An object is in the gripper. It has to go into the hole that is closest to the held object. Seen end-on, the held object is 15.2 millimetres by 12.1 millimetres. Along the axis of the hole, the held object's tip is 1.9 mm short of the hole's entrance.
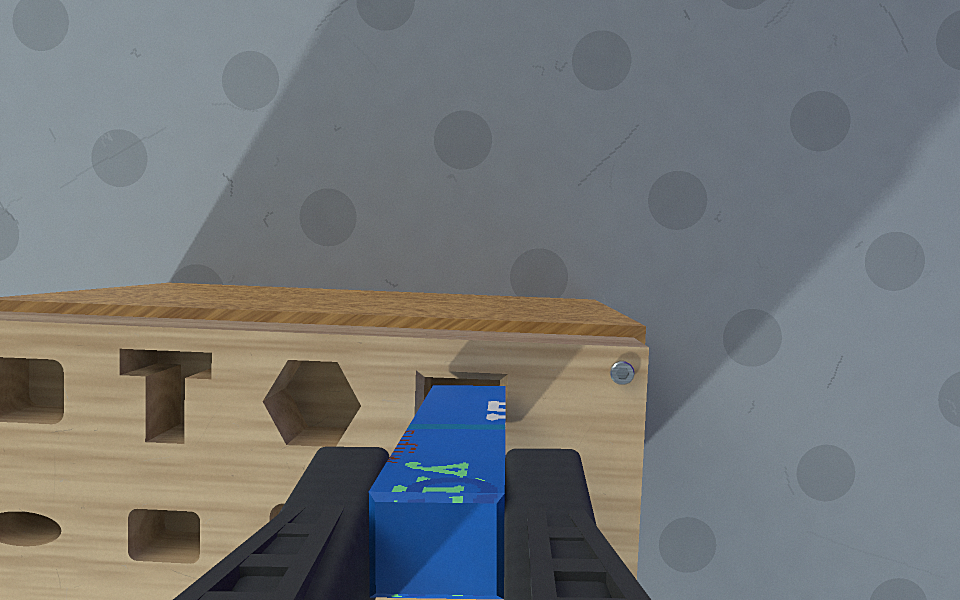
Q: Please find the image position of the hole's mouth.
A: (460,410)

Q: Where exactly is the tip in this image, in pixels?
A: (469,413)

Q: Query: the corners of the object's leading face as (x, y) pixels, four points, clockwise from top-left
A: (437,388), (501,389), (501,437), (437,437)

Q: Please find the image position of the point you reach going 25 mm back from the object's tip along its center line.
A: (462,442)

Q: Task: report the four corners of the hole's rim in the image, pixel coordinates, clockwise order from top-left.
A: (423,378), (499,381), (497,442), (421,439)

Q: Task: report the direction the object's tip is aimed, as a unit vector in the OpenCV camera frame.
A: [0.04, -0.05, 1.00]

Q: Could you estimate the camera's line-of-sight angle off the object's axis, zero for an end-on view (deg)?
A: 12

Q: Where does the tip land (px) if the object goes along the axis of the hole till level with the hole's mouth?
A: (469,411)

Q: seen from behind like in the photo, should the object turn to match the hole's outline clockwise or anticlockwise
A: clockwise

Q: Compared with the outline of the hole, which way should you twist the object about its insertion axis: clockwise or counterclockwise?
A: Twist it clockwise.

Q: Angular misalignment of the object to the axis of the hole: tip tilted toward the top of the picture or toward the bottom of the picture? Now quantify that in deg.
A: 1° down

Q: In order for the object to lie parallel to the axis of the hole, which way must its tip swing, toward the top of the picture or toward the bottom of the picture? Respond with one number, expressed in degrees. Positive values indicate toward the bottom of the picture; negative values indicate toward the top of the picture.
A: -1

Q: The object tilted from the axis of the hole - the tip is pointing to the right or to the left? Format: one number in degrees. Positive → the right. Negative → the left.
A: 0

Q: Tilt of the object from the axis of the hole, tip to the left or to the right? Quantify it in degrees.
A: 0°

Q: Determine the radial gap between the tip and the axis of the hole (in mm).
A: 2.0
